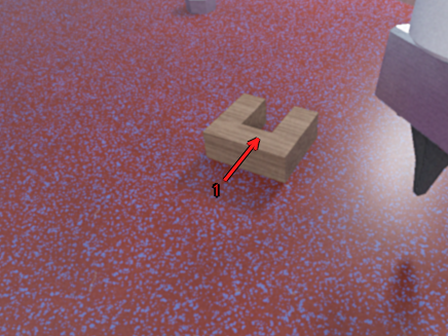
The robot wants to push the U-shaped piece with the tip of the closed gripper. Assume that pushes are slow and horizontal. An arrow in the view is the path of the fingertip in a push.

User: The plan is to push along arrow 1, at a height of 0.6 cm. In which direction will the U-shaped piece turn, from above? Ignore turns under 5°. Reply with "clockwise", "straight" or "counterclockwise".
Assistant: clockwise
